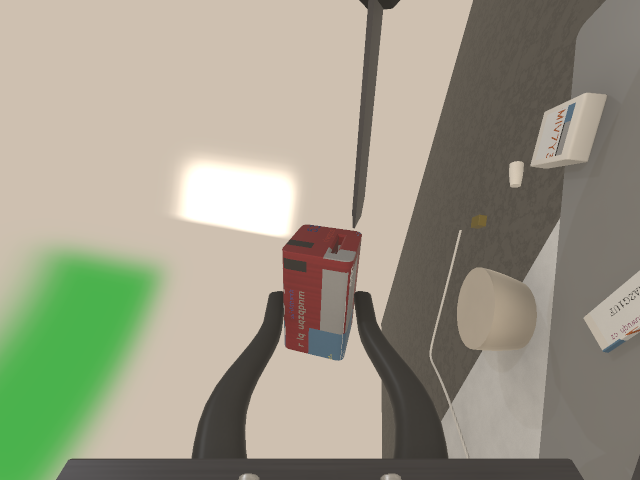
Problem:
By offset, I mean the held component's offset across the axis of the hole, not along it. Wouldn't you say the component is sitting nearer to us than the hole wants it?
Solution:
No

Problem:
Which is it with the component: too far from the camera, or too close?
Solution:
Too far from the camera, 5.7 mm.

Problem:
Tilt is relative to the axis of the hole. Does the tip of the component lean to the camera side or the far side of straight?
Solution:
It leans to the far side, by 4°.

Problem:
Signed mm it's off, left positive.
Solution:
-7.3 mm

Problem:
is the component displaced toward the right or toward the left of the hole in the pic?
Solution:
toward the right

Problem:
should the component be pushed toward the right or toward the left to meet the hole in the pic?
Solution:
toward the left
